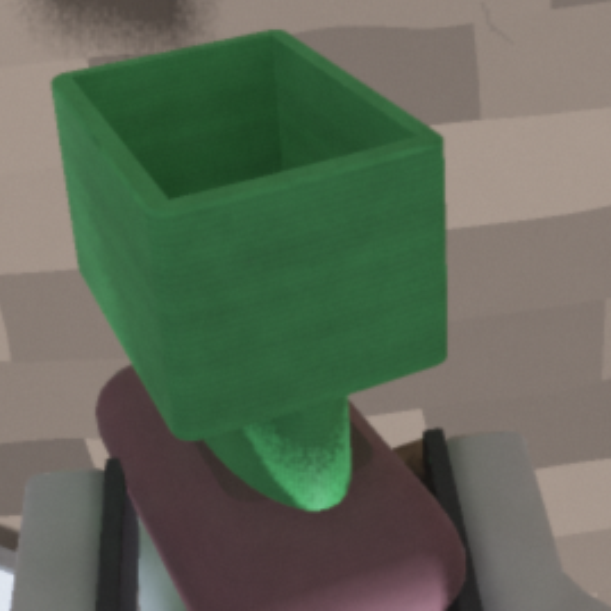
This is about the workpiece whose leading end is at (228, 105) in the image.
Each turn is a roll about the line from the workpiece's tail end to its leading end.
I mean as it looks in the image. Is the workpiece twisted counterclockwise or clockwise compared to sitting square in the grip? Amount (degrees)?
counterclockwise, 19°

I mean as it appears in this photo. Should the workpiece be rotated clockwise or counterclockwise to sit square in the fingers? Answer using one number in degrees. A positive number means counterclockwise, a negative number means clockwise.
-19

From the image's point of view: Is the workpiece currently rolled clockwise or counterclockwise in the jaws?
counterclockwise

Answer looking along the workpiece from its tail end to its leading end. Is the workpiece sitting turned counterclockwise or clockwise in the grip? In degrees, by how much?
clockwise, 19°
